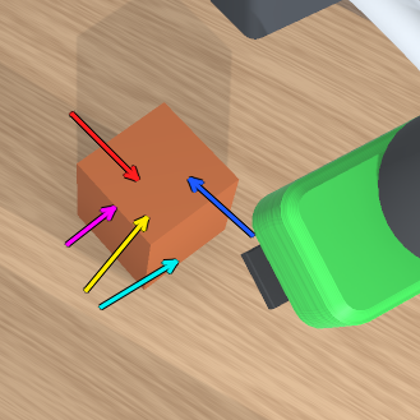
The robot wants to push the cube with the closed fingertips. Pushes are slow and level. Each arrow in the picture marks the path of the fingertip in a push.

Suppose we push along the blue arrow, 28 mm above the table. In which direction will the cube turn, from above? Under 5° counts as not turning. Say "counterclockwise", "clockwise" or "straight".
counterclockwise
